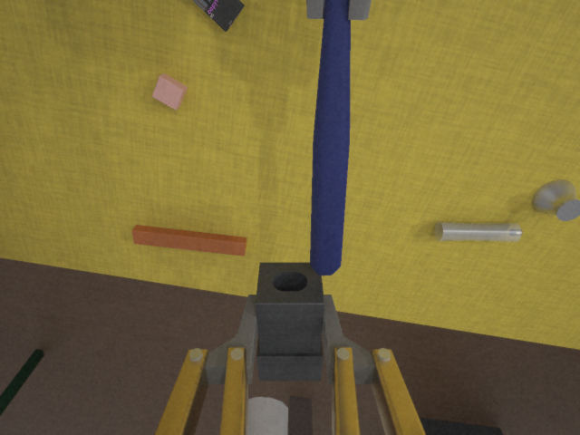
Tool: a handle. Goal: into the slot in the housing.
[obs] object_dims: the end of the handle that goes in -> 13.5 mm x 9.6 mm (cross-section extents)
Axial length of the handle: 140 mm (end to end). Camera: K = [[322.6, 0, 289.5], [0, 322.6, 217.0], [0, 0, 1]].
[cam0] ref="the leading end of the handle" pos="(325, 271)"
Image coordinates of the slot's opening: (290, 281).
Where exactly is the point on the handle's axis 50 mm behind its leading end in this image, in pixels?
(330, 158)

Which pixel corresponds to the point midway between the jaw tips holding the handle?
(338, 18)

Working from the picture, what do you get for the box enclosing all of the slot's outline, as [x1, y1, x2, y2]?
[272, 271, 307, 291]

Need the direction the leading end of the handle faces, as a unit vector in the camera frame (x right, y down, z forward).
[0.00, 0.92, 0.40]

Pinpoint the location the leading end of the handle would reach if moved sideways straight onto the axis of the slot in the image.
(290, 273)

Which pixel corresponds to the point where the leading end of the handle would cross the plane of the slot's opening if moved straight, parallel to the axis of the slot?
(324, 279)

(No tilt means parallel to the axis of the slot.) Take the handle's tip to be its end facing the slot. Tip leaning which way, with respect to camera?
Toward the camera.

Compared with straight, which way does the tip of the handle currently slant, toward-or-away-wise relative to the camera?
Toward the camera

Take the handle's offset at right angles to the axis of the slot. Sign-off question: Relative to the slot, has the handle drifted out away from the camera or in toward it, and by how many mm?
Out away from the camera, 2 mm

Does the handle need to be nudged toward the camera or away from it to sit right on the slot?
Toward it

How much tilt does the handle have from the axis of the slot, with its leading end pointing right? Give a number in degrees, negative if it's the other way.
1

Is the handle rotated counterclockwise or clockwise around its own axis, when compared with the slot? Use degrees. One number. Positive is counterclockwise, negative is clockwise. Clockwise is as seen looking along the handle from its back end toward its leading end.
3

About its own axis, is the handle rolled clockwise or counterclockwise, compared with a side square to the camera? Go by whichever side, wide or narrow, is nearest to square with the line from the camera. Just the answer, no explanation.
counterclockwise
